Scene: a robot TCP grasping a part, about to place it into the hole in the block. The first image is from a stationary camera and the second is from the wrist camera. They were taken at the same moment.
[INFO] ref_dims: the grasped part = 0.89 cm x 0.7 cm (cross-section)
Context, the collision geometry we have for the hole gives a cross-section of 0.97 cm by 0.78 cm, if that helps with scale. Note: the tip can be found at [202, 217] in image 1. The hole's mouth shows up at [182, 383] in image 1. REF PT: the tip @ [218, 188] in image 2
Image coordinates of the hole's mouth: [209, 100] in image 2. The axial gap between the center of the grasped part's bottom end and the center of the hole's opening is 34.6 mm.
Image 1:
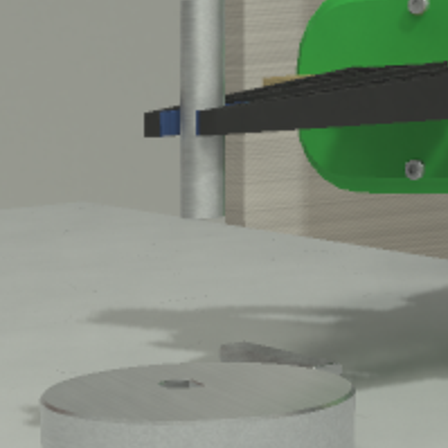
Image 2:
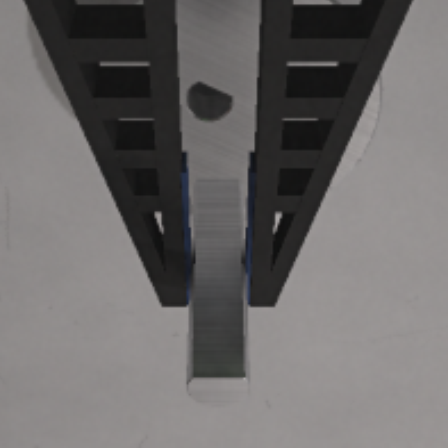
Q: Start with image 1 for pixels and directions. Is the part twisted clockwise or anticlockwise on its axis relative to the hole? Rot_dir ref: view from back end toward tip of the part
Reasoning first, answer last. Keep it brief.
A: Across its tip, its midline runs from [186, 216] to [219, 217]
Matched to the hole, that would run from [194, 215] to [211, 218]
So it's rolled about 27° anticlockwise
Answer: anticlockwise

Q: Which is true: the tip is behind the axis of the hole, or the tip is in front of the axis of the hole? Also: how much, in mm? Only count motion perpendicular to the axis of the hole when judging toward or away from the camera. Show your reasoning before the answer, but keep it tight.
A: Image 1: tip at [202, 217], hole at [182, 383]
Image 2: tip at [218, 188], hole at [209, 100]
Let g be the gap along the axis, d the offset away from image 1's camera, and s the offset to the right in image 1
s ≈ 4.4 mm
In image 1 it looks 34.3 mm out along the axis: 0.98 g + 0.19 d = 34.3
In image 2 it looks 15.0 mm out along the axis: 0.54 g - 0.62 d - 0.57 s = 15.0
Solving: g = 34.6 mm, d = 1.9 mm
Answer: behind, 1.9 mm

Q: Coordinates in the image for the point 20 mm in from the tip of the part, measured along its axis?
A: [202, 118]

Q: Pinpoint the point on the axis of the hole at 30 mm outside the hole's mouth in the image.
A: [180, 241]

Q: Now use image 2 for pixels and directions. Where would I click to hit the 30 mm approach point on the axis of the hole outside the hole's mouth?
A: [207, 191]

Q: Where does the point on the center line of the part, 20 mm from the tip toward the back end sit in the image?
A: [218, 268]

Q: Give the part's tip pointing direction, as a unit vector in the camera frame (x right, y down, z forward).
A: [0.00, -0.74, 0.68]

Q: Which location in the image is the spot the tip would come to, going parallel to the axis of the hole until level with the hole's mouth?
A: [218, 82]

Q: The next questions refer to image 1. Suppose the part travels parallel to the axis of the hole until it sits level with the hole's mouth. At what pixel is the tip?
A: [204, 381]

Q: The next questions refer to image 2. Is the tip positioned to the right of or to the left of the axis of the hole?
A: right

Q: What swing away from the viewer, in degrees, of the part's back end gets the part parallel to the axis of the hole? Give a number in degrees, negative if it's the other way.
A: 1
